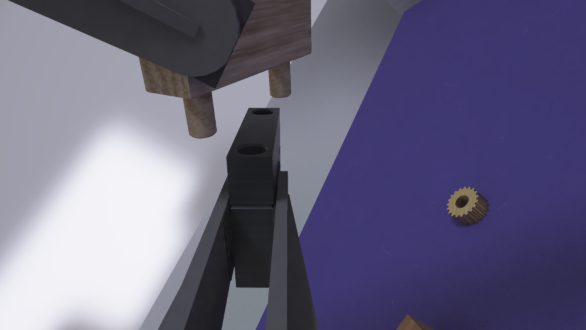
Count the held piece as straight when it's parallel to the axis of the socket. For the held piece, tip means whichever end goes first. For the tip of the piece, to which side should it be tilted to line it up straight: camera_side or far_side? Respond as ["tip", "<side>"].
["tip", "camera_side"]
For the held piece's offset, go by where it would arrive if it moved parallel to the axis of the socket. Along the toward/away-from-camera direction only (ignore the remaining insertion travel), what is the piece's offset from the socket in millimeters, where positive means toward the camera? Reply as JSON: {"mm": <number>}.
{"mm": 3}
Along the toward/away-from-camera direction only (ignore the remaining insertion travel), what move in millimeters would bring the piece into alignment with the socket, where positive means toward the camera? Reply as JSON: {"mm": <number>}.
{"mm": -3}
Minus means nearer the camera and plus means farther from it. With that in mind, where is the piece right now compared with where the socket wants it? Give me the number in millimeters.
-3 mm
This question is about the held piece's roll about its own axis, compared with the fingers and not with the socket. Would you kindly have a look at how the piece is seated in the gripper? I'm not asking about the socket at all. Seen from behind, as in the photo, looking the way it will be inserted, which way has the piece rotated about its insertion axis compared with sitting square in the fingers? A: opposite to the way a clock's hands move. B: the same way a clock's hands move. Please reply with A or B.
B
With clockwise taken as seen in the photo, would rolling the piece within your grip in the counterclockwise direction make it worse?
No
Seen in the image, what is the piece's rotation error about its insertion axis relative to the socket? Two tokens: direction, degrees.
clockwise 30.3
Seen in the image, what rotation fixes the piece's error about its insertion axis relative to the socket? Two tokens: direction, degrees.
anticlockwise 30.3
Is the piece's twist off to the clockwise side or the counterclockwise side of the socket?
clockwise
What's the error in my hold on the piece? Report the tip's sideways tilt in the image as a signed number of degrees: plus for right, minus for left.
2.5°
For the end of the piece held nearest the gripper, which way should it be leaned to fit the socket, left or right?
right
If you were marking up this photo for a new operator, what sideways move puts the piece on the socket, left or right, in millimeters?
Right, 4 mm
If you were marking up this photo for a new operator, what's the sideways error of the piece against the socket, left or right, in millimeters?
Left, 4 mm
